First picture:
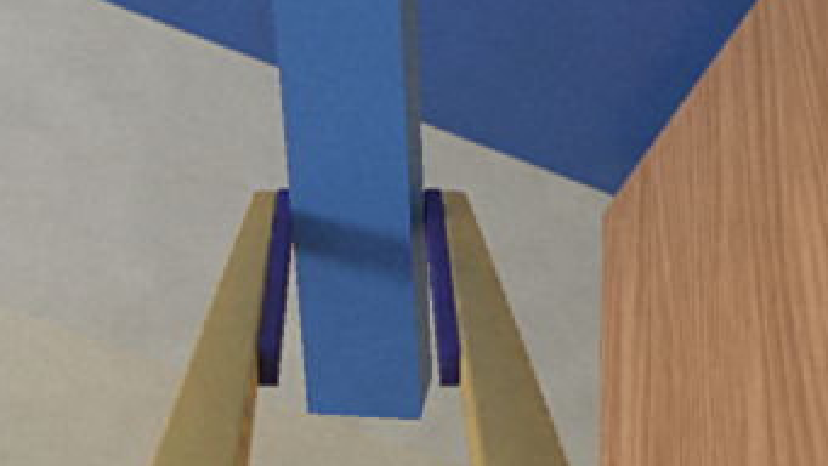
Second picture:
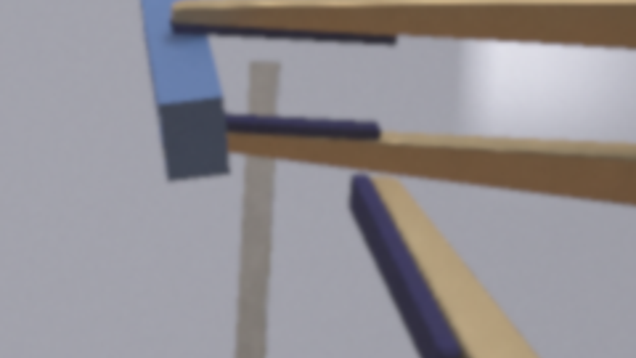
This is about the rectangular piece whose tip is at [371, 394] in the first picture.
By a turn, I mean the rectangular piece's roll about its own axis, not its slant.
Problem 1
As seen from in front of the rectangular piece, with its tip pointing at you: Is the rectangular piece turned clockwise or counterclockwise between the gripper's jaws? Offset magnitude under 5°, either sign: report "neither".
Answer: counterclockwise
